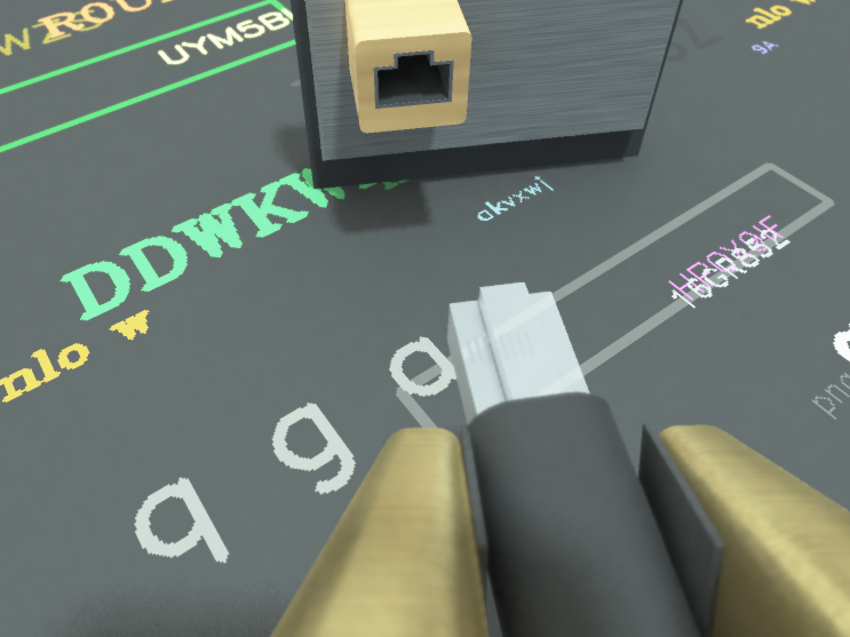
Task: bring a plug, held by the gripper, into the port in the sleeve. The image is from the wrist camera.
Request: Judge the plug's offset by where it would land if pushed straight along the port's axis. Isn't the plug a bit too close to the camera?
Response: Yes
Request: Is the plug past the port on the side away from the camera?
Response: No
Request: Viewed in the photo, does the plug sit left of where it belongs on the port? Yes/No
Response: No
